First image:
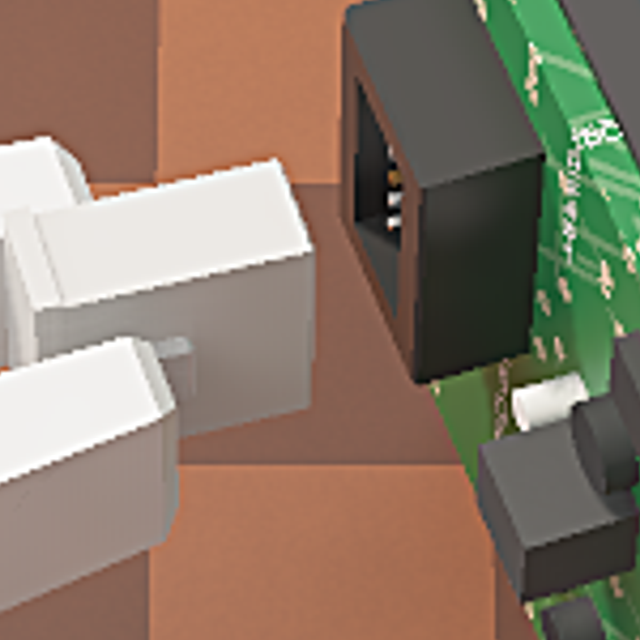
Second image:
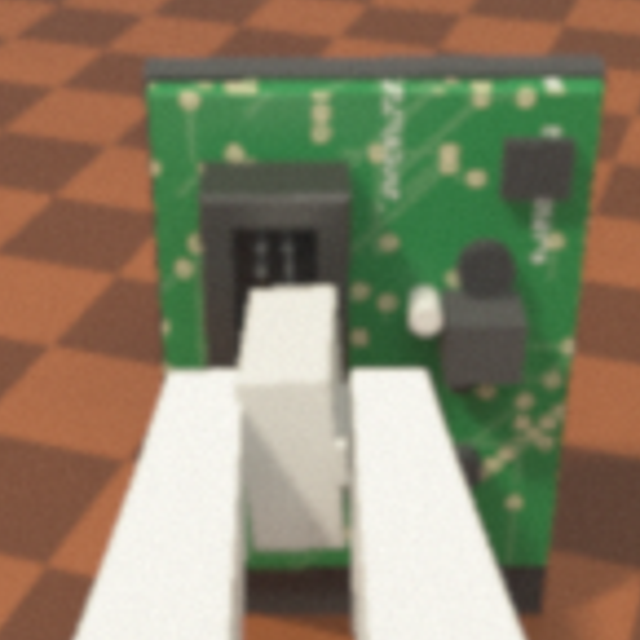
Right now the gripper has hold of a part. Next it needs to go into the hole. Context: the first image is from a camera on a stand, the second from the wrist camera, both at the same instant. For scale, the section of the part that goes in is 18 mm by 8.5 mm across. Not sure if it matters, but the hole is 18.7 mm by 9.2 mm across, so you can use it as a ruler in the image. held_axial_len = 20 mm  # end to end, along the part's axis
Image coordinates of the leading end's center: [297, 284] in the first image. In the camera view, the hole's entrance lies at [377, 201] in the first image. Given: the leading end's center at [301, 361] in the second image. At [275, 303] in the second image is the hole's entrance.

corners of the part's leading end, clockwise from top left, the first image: [280, 158], [315, 249], [313, 406], [279, 316]
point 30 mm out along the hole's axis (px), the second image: [273, 463]
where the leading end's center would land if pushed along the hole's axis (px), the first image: [389, 256]
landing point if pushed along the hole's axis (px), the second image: [300, 328]

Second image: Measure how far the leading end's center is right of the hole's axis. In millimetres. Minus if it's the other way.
2.8

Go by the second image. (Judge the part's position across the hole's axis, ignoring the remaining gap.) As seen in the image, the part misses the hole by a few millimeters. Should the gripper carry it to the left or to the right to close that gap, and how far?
To the left, 2.8 mm

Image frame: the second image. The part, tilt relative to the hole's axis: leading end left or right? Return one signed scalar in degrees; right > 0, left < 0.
3

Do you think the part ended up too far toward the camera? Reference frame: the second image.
No

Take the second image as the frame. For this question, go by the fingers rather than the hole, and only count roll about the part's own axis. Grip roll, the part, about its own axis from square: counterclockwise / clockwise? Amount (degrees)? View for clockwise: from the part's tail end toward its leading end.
counterclockwise, 5°
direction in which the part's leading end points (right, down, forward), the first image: [0.96, -0.20, 0.20]
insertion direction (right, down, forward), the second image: [0.00, -0.58, 0.82]
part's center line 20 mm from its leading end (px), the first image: [24, 346]

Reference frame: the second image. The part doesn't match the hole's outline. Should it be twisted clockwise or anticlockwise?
clockwise

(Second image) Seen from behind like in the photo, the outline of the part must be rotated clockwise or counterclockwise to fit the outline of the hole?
clockwise

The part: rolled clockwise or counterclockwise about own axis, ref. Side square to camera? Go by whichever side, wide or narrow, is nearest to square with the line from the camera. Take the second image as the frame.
counterclockwise
